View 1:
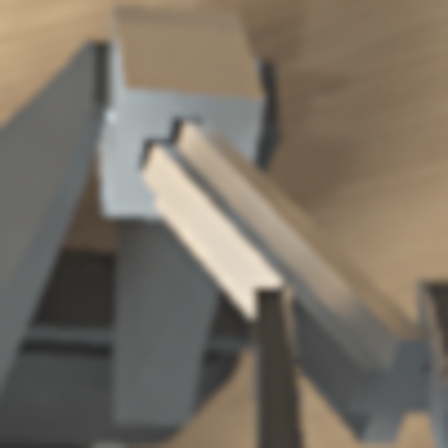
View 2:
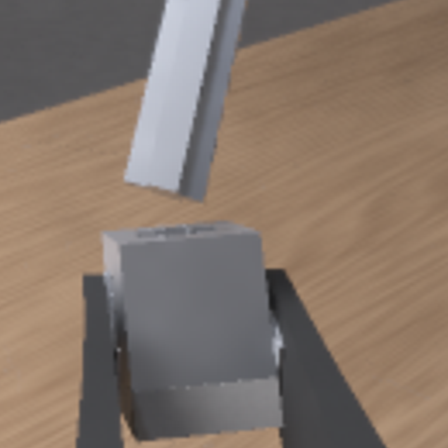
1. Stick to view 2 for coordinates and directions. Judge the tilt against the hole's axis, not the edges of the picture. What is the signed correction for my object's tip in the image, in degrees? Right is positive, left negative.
19.0°
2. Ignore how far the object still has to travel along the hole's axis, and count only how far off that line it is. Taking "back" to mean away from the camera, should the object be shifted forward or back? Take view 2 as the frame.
forward
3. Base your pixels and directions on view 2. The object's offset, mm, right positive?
-1.2 mm
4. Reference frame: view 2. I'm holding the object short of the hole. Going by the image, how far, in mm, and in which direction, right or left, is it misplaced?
1.2 mm, left
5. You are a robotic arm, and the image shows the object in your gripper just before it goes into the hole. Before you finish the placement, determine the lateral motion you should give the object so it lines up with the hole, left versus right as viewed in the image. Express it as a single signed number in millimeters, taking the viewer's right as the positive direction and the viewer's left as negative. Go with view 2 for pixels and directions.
+1.2 mm
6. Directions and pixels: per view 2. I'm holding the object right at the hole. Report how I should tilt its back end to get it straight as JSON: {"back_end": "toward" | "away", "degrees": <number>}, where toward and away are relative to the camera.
{"back_end": "toward", "degrees": 9.4}
